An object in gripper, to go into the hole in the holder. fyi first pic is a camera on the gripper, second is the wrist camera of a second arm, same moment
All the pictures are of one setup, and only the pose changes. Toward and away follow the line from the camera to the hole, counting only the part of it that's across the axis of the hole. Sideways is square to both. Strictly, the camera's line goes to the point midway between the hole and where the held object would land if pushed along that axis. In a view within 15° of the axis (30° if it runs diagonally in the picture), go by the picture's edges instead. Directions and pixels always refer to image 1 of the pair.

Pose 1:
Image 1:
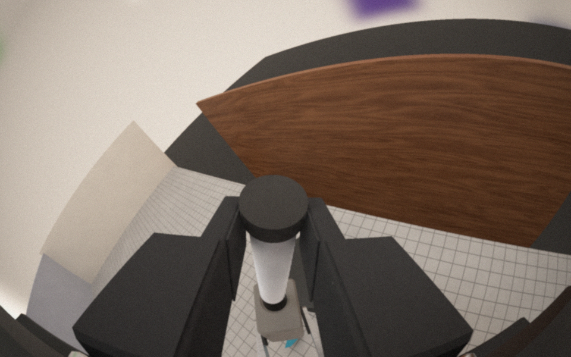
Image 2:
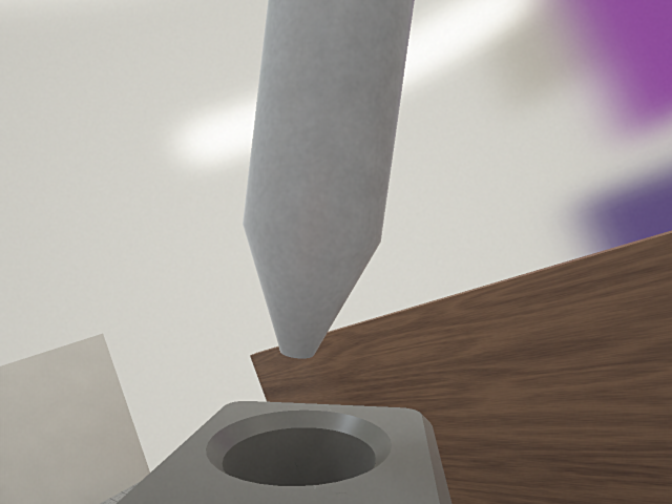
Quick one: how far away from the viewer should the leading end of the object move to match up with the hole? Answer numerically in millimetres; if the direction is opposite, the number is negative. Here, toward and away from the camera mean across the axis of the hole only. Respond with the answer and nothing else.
1.7

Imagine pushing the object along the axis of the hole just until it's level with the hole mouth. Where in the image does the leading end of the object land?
[274, 301]

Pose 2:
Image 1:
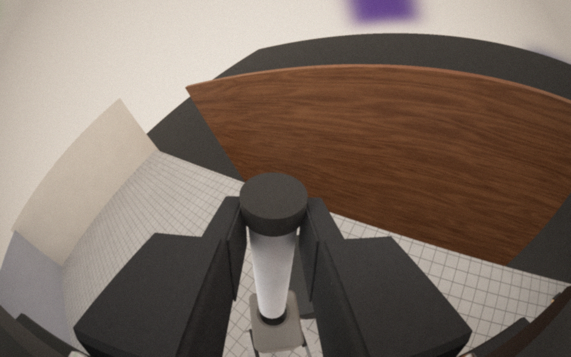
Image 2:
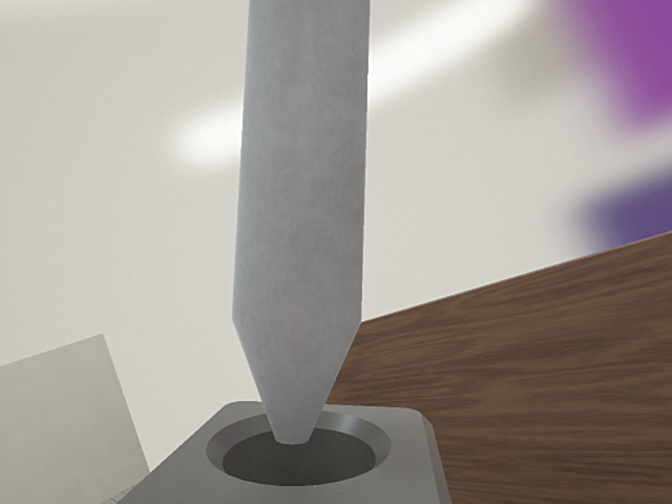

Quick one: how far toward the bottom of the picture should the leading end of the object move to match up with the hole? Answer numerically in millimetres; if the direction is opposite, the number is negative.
-0.6

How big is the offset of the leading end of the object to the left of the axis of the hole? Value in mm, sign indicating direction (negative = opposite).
0.9

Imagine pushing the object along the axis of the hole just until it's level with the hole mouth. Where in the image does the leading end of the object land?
[272, 313]
